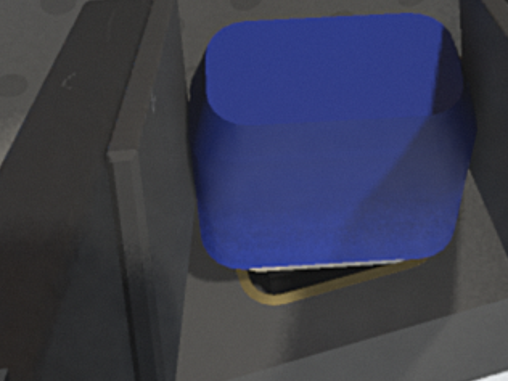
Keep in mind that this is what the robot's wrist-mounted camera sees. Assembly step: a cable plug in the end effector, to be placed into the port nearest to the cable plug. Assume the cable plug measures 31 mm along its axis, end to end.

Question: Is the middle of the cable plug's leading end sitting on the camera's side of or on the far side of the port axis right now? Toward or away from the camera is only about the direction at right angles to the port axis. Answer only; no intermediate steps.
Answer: Camera's side

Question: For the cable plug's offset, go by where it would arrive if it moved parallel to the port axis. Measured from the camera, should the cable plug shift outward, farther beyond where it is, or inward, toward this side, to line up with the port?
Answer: Outward

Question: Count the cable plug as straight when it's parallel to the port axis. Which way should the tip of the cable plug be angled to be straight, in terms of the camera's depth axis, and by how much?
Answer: Toward the camera, 4.5°

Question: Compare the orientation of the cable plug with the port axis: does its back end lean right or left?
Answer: Right

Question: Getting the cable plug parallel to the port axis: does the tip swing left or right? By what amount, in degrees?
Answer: Right, 3.1°

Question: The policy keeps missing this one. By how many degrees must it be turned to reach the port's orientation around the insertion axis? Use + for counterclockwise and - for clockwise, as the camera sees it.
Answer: 11.8°

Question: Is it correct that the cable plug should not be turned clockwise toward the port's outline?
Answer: Yes
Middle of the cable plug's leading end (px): (324, 234)
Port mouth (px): (334, 244)
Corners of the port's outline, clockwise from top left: (237, 236), (407, 190), (434, 251), (255, 302)
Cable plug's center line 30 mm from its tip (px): (332, 73)
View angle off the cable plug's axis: 28.2°
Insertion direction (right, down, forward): [0.06, 0.75, 0.66]
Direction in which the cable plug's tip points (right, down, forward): [0.00, 0.70, 0.72]
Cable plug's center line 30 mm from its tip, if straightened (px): (314, 53)
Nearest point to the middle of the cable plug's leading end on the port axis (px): (333, 227)
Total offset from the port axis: 1 mm
